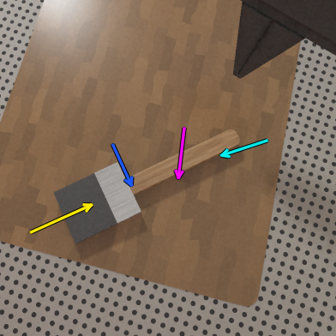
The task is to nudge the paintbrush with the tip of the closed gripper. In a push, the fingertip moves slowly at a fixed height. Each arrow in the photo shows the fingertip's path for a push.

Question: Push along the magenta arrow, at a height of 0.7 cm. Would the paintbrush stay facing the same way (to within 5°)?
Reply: No
